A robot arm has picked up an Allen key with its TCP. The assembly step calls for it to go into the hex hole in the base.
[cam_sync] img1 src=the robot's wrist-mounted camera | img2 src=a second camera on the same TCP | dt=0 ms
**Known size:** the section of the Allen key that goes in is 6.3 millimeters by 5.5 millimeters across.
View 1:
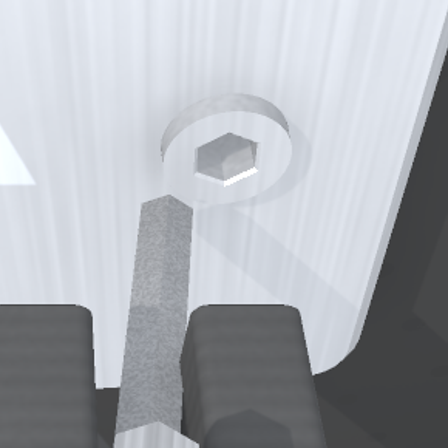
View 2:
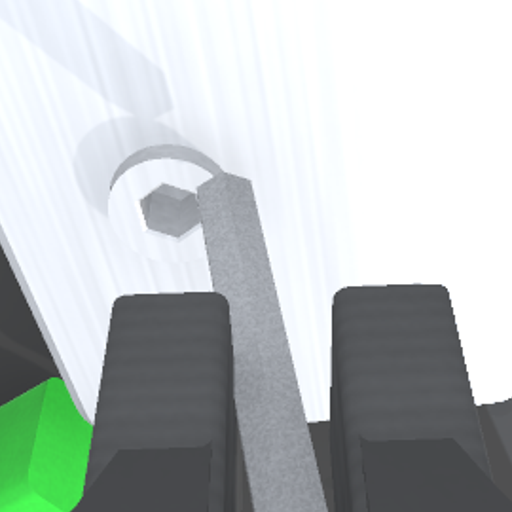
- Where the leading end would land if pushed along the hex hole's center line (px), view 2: [224, 173]
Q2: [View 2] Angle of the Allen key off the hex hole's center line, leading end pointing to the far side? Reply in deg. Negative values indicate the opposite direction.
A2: -8
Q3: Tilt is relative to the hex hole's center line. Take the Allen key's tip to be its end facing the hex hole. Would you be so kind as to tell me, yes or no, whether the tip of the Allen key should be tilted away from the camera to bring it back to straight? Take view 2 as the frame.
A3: Yes
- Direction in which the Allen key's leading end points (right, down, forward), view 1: [0.15, -0.72, 0.68]
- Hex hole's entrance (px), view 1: [226, 160]
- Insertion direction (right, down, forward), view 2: [-0.02, -0.74, 0.67]
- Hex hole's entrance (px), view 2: [170, 213]
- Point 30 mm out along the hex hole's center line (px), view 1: [266, 402]
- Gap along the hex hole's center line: 4 mm
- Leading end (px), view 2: [224, 192]
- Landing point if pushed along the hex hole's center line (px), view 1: [163, 191]
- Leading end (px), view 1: [165, 215]
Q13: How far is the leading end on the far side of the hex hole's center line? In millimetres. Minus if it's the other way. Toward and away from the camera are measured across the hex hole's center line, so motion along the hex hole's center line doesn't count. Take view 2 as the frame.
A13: -6
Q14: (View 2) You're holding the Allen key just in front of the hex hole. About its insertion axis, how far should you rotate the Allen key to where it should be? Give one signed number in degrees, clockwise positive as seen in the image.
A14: -6°
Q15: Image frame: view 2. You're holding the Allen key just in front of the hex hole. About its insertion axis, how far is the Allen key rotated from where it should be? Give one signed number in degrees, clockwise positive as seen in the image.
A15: +6°
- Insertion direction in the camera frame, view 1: [0.00, -0.83, 0.56]
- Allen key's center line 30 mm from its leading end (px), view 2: [275, 444]
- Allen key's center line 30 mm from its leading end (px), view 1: [147, 430]
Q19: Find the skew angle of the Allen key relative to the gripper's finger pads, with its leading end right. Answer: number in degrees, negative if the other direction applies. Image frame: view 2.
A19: -9
